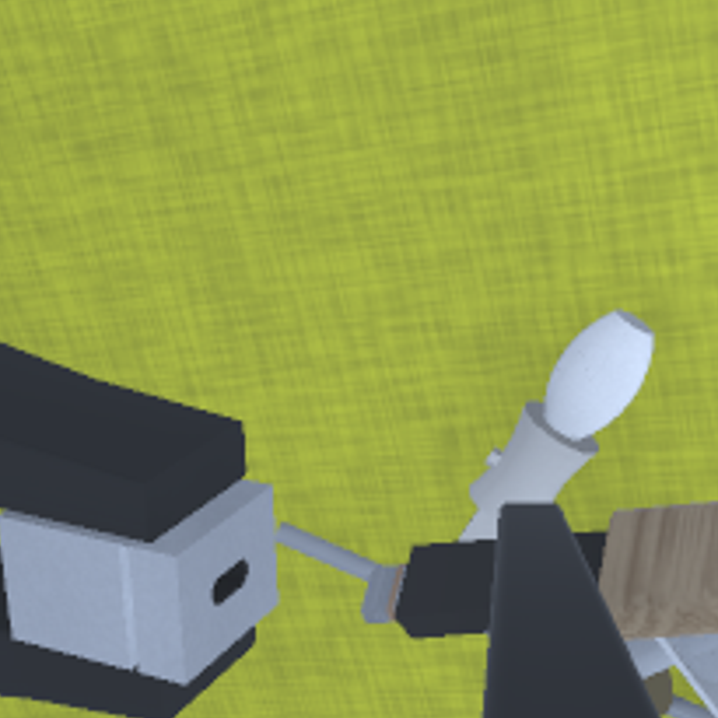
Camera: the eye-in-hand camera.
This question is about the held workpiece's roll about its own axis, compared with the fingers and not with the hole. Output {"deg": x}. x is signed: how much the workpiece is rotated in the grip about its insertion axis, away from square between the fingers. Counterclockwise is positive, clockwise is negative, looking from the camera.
{"deg": 31}
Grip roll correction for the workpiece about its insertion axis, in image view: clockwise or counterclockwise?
clockwise
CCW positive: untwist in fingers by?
-31°
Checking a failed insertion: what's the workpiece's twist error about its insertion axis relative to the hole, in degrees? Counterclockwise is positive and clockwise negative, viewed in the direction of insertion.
31°
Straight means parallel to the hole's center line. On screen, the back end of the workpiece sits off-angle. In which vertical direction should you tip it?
Down
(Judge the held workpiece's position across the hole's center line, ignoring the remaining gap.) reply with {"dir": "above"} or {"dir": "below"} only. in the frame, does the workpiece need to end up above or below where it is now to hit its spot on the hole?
{"dir": "below"}
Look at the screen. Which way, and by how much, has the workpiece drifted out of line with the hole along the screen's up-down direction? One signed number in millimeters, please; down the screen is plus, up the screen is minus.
-2.0 mm
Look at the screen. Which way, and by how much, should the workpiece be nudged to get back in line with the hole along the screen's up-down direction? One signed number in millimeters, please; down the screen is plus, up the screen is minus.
+2.0 mm
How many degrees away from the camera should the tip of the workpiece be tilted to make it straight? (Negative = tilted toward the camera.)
-9°
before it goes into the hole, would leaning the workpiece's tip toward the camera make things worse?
no
